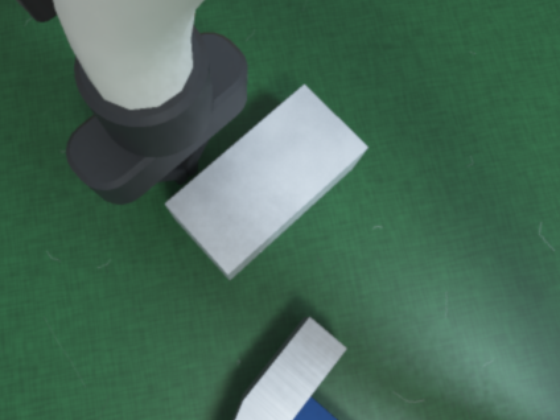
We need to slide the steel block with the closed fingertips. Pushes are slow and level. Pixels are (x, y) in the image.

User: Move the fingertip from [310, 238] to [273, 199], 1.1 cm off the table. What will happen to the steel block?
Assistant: It slides along with almost no turn.
